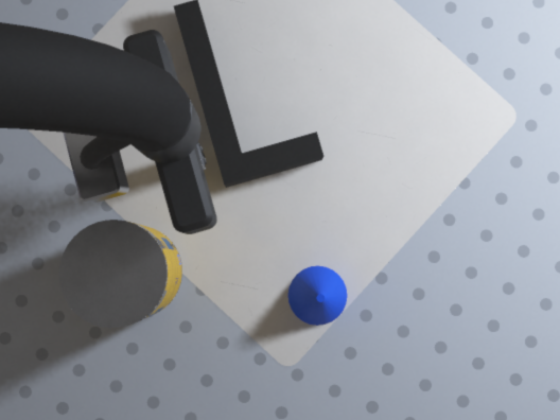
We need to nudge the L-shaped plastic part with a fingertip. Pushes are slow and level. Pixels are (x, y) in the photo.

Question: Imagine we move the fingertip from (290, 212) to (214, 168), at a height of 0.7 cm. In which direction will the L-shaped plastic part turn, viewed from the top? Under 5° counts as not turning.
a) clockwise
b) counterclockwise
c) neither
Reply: a
